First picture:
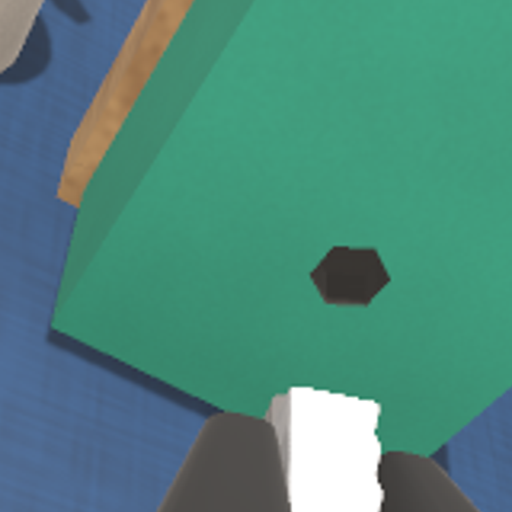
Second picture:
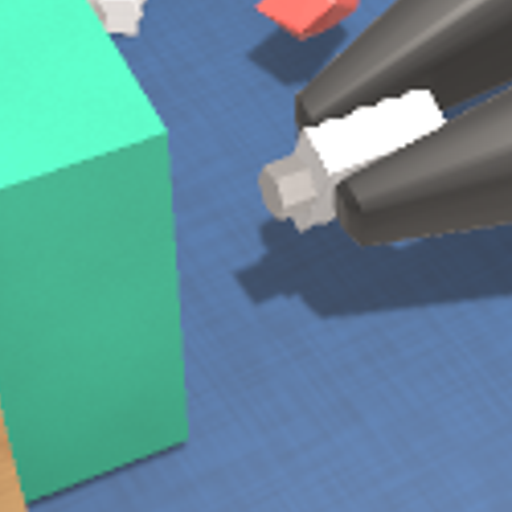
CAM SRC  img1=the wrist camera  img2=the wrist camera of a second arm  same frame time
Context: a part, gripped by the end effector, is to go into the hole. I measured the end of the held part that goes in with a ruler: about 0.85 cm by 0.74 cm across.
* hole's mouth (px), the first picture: (350, 277)
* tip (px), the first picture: (303, 417)
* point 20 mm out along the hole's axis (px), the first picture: (351, 405)
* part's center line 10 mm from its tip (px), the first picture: (302, 501)
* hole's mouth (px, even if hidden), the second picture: (113, 217)
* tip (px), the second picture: (270, 193)
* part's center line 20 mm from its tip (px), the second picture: (384, 152)
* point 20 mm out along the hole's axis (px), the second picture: (236, 173)
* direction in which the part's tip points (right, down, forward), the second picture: [-0.88, 0.37, -0.29]
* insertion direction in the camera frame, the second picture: [-0.91, 0.36, -0.22]
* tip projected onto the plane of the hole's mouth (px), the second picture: (126, 244)
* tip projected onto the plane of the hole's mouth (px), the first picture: (307, 264)

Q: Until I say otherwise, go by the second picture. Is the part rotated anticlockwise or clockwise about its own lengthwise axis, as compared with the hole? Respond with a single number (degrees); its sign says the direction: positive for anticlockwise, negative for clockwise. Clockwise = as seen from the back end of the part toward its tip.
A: 17

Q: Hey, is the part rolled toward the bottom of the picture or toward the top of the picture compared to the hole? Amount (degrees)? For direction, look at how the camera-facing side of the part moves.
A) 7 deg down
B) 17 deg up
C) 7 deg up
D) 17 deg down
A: D

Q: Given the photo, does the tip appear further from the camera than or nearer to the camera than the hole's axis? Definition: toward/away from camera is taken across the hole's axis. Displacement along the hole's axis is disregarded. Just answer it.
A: nearer

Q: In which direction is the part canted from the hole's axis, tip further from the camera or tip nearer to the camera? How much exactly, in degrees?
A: nearer, 4 deg

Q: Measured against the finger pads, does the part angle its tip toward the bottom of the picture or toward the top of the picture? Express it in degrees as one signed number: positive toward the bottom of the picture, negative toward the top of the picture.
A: 0

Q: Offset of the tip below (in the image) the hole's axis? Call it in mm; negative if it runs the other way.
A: 4.4

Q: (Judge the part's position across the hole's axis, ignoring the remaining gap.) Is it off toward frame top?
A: No
